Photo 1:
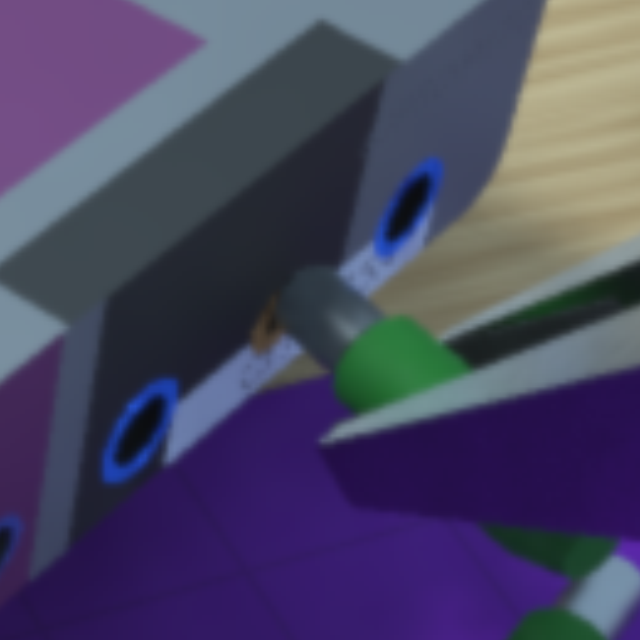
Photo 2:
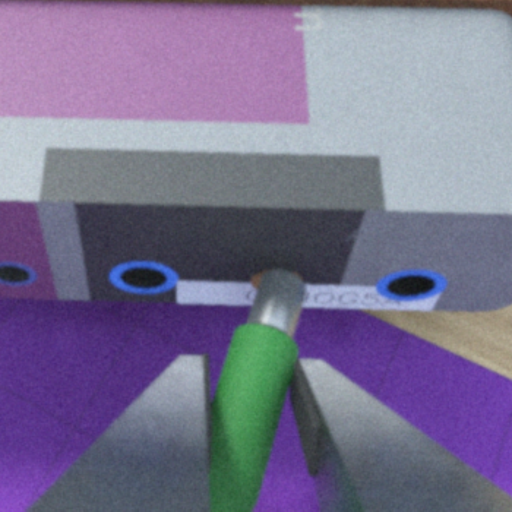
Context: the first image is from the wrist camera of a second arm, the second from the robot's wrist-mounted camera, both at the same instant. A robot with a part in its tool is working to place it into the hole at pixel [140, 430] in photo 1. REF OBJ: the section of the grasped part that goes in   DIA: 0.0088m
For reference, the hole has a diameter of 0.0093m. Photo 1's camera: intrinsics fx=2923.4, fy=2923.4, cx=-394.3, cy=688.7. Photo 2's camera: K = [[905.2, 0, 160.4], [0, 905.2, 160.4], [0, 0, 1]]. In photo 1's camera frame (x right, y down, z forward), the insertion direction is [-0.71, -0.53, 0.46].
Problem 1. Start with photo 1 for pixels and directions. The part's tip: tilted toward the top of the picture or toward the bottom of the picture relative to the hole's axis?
up
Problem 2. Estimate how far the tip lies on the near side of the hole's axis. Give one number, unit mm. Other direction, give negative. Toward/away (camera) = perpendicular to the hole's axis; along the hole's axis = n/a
-16.0
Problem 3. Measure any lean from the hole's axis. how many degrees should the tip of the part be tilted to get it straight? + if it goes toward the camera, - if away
+14.2°
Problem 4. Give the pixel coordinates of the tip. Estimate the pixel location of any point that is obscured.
(298, 291)
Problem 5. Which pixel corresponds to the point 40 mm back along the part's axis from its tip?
(534, 499)
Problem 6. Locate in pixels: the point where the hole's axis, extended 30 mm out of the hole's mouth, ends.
(366, 569)
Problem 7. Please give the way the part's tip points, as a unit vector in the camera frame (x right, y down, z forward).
[-0.48, -0.63, 0.61]
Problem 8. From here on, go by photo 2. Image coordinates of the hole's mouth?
(143, 277)
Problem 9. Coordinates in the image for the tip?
(285, 278)
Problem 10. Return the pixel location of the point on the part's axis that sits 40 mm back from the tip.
(225, 479)
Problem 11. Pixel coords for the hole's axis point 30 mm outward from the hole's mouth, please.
(135, 431)
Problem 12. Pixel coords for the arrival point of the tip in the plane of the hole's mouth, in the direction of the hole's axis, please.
(285, 273)
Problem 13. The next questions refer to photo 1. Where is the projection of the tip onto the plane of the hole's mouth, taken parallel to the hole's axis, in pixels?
(290, 287)
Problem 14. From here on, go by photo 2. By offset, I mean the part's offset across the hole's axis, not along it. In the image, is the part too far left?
No
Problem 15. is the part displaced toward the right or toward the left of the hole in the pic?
toward the right
